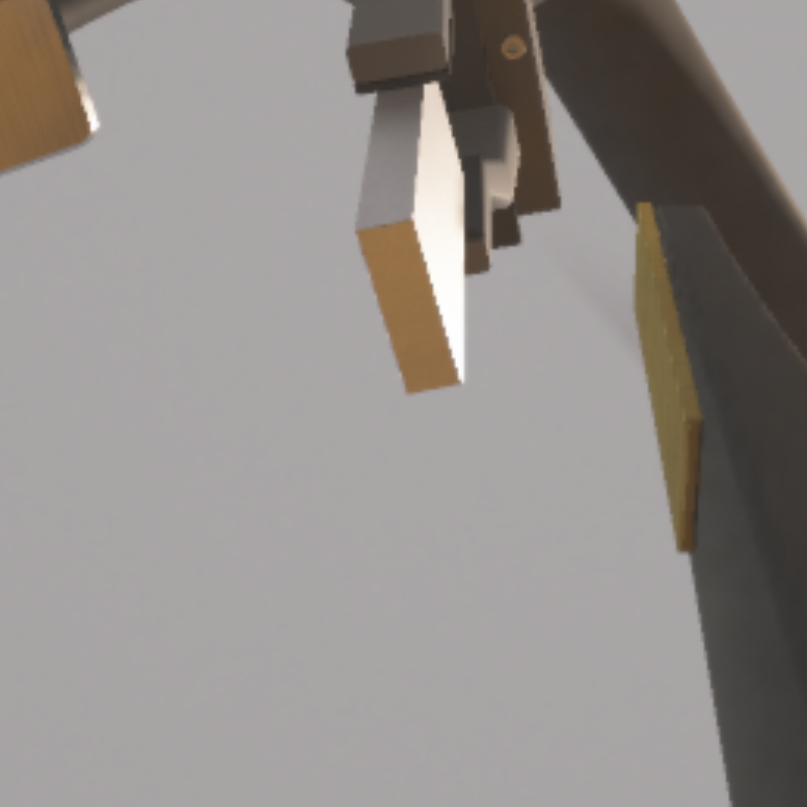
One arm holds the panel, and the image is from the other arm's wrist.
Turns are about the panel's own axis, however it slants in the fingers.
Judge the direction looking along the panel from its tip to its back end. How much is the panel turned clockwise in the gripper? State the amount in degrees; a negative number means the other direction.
-3
